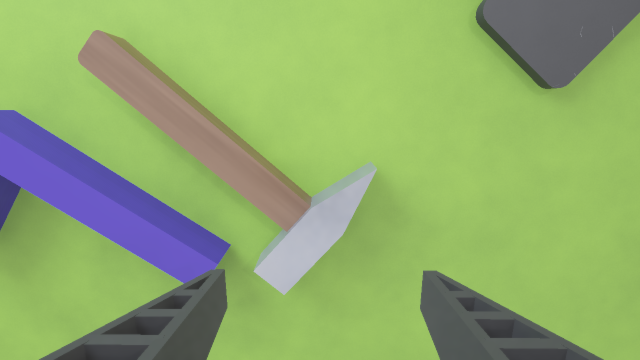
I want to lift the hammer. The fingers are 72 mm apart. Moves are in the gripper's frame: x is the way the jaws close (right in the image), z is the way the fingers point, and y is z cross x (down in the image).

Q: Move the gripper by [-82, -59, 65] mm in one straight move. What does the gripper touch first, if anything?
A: Nothing

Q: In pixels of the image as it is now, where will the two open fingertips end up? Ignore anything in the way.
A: [102, 118] and [236, 118]
